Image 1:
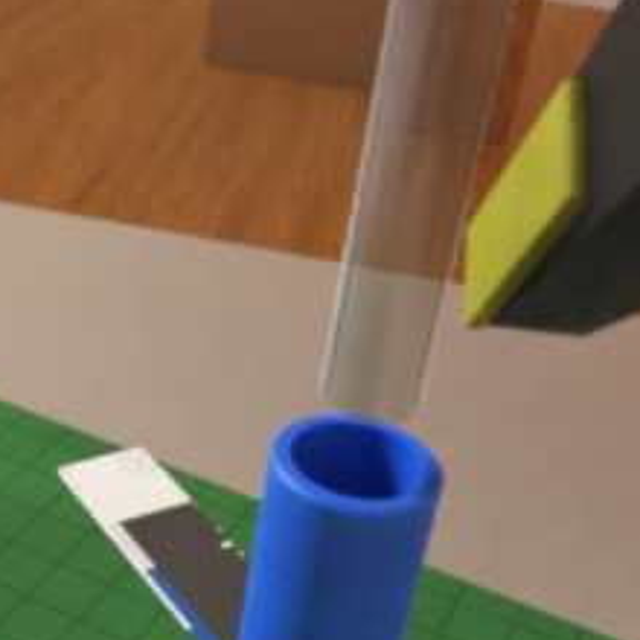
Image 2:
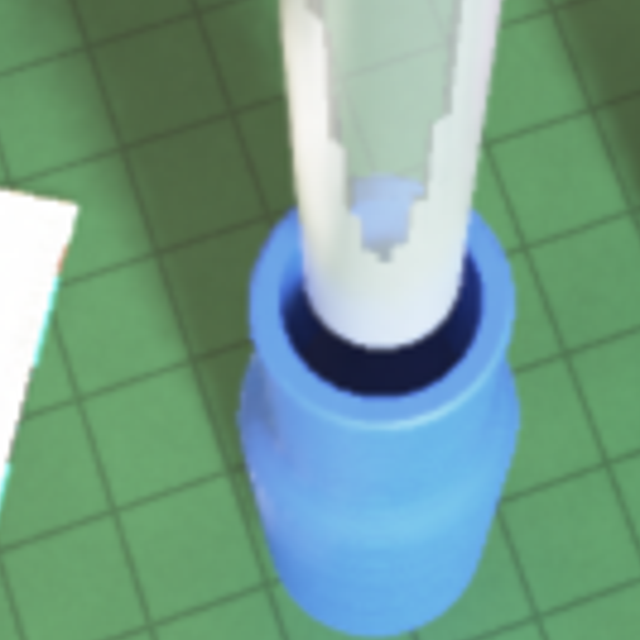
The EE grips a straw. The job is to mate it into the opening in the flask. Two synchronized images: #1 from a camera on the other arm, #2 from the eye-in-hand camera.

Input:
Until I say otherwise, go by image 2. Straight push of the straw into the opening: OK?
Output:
Yes. It's lined up and straight, so guide it straight in.

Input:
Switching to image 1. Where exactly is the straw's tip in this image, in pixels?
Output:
(370, 395)

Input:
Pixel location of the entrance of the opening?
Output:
(357, 459)

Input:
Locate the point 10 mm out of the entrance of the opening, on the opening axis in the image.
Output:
(375, 369)

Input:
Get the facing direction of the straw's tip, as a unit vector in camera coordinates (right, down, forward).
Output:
[-0.09, 0.86, 0.51]

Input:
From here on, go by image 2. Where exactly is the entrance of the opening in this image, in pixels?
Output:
(381, 298)

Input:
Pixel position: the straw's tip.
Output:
(382, 271)

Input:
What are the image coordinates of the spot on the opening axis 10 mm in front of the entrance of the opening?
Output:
(382, 259)

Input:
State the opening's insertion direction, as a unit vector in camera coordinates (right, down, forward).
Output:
[-0.05, 0.33, 0.94]

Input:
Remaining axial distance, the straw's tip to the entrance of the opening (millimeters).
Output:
7.2 mm

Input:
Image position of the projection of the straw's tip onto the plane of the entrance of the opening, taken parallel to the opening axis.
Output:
(381, 298)

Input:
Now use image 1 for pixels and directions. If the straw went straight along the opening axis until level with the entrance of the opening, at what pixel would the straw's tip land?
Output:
(357, 459)
